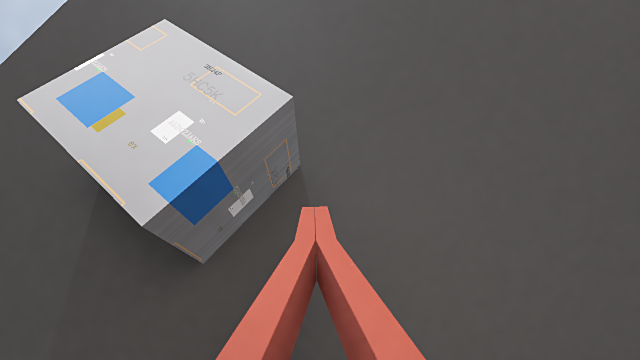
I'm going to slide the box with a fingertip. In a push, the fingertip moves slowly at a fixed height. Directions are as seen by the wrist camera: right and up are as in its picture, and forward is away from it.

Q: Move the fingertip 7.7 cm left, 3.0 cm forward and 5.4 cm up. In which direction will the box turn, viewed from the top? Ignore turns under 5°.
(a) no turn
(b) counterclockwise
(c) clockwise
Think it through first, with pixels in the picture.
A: The push goes from [315, 224] to [184, 124].
In the picture, it goes mostly left.
The center of mass is at [183, 138]. Projected to the push's height, it's at [163, 108].
The push's line passes through the center of mass.
Pushing left, through the center of mass, slides it with almost no turn.
Answer: a
